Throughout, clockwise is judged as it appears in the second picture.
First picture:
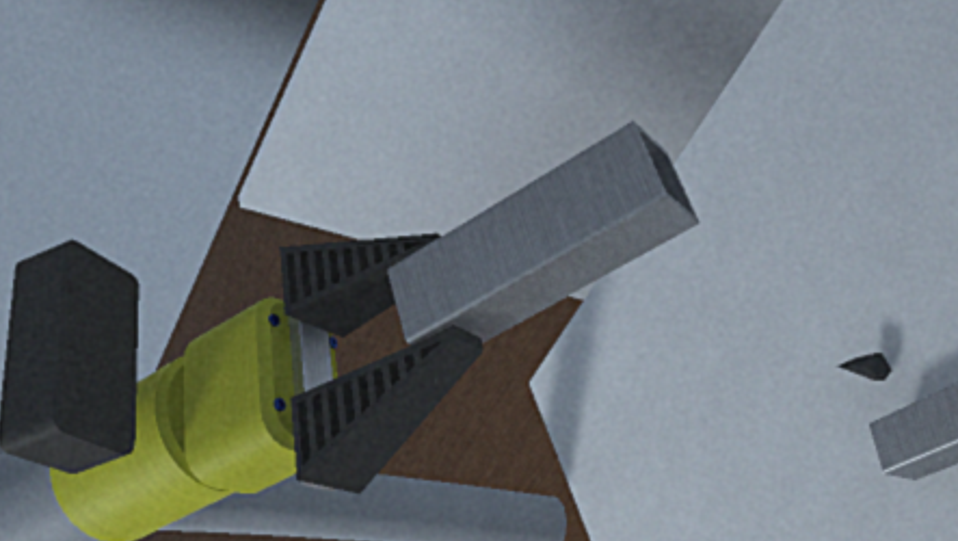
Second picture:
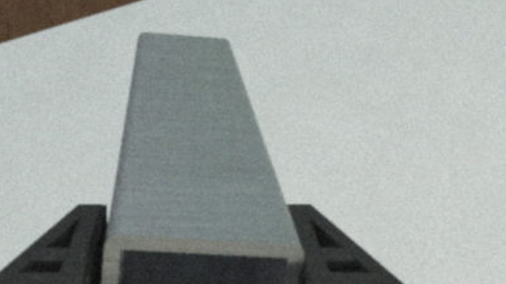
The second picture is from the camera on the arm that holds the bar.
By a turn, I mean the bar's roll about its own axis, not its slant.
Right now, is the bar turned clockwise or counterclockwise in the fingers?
Clockwise
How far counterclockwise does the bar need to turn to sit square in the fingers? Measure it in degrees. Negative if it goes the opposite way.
6
